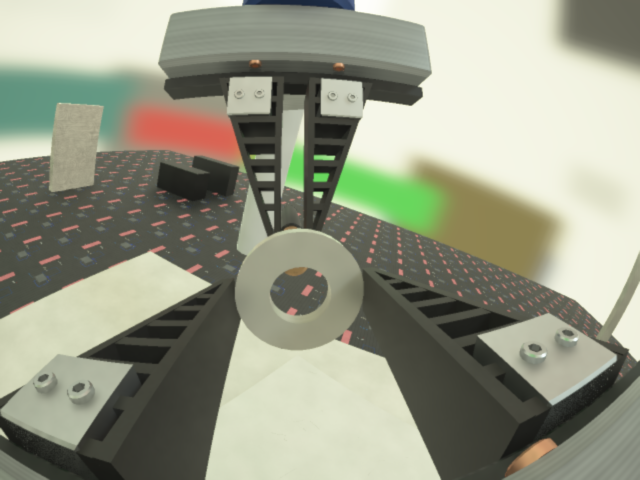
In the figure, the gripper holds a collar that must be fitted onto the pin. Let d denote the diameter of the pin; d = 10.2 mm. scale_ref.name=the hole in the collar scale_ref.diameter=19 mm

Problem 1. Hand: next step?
Swing the collar's back end 2.7 degrees left, pivoting on its leading end. Shift the collar 6.6 mm toward the camera. Then push it straight on.
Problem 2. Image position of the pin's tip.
x=294, y=263
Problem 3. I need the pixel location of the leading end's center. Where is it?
x=299, y=289
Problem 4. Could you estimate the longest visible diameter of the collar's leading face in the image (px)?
122 px
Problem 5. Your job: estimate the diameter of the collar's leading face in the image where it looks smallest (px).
112 px
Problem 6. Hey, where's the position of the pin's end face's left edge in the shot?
x=283, y=264
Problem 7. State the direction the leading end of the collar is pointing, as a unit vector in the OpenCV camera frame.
[-0.17, -0.22, 0.96]
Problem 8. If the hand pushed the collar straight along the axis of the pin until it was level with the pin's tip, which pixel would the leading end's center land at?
x=297, y=280
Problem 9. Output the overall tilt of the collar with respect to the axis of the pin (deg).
2.8 degrees
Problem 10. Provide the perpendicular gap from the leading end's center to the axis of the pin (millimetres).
6.6 mm
